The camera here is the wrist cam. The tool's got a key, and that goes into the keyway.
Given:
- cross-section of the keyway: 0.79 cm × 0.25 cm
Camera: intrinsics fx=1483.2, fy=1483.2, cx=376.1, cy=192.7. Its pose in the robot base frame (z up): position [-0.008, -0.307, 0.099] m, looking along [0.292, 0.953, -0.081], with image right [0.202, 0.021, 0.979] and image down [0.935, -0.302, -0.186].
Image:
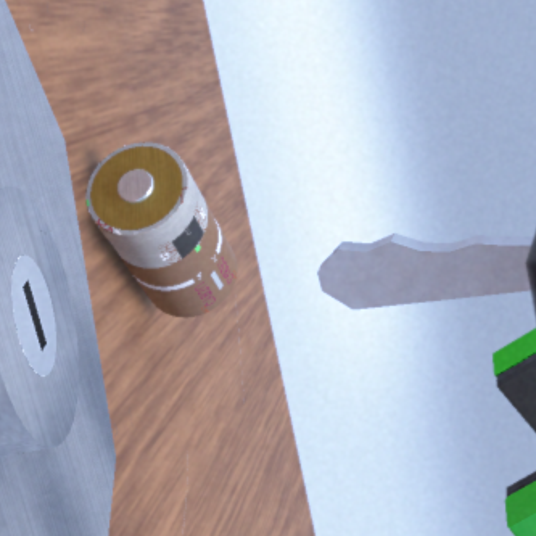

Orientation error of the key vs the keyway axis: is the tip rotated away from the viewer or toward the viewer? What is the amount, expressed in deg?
away, 10°
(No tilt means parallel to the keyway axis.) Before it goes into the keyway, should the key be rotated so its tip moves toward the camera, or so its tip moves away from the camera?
It should be rotated so its tip moves toward the camera.
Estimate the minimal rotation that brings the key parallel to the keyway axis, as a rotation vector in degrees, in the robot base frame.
[-11, 0, 0]
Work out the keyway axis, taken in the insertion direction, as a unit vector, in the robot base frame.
[0.00, 0.00, -1.00]
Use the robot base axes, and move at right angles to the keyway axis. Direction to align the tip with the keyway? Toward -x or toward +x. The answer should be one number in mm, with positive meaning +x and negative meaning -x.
-1.7
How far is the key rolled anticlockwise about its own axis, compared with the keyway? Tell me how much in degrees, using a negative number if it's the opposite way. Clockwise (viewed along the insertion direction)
3
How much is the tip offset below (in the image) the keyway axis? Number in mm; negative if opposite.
1.7
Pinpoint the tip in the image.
(321, 277)
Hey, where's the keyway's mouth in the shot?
(34, 315)
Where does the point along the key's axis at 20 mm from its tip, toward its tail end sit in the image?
(499, 256)
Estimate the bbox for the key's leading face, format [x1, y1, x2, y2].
[316, 263, 326, 291]
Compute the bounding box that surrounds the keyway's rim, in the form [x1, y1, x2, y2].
[22, 279, 46, 352]
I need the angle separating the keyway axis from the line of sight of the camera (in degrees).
72°
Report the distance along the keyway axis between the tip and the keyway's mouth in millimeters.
32.4 mm
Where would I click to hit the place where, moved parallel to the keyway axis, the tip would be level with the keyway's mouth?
(38, 330)
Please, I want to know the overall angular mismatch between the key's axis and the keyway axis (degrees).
11°
